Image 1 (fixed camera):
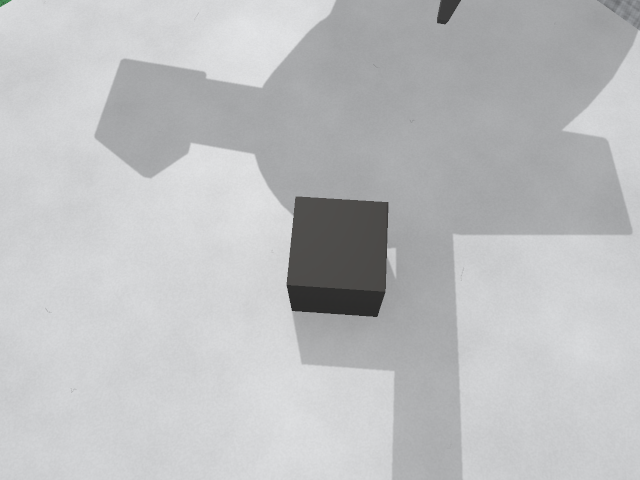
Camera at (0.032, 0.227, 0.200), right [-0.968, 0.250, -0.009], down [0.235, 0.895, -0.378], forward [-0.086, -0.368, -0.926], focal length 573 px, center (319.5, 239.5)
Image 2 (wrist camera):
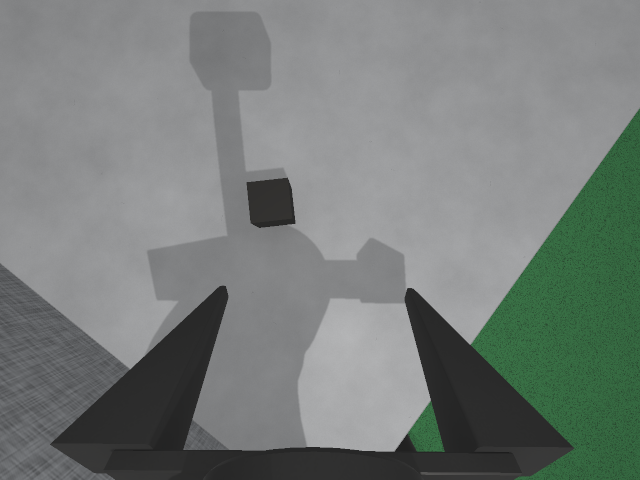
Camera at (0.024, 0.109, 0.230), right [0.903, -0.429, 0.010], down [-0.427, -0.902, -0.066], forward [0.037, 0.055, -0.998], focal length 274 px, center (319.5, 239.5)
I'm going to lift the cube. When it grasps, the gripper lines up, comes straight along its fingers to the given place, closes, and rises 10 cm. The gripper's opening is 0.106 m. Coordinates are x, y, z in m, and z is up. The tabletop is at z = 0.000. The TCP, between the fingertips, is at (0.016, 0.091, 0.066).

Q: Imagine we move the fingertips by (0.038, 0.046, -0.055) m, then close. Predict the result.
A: A finger hits the cube on the way in.
